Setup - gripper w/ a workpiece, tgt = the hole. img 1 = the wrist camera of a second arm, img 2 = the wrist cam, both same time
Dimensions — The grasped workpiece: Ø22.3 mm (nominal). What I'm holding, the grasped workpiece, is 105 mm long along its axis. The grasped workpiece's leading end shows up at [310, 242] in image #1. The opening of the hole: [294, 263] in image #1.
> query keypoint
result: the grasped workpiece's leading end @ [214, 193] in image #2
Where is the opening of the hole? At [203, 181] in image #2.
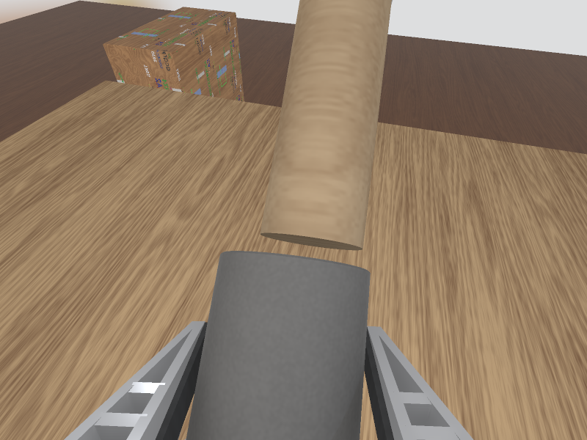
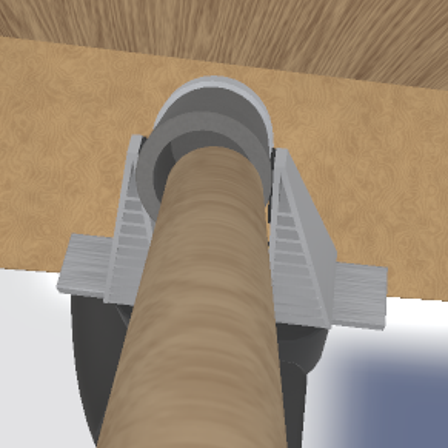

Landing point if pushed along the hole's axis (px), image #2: [215, 187]
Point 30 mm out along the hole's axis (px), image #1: [310, 140]
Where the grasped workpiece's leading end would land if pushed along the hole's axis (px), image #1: [308, 264]
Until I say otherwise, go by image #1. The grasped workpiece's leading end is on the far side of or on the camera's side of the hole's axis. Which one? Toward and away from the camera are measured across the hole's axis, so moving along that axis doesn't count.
Camera's side
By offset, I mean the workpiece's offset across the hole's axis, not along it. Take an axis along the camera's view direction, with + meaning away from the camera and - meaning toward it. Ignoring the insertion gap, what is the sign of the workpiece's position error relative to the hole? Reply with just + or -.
-
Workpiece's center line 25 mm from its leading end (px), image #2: [210, 243]
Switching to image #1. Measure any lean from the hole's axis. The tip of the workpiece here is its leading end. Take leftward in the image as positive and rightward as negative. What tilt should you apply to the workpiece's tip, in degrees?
-2°
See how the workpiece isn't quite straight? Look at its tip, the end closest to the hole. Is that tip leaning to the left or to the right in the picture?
Left
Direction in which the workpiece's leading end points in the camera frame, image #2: [0.00, -0.50, 0.87]
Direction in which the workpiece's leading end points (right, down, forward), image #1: [-0.15, 0.98, -0.15]
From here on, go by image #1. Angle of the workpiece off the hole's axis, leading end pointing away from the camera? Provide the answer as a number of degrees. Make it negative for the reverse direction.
5
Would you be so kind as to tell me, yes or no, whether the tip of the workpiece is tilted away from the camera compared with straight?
Yes
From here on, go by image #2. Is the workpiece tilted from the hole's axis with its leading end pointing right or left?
Left
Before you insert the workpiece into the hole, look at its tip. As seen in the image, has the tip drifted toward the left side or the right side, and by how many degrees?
The left side, 2 degrees
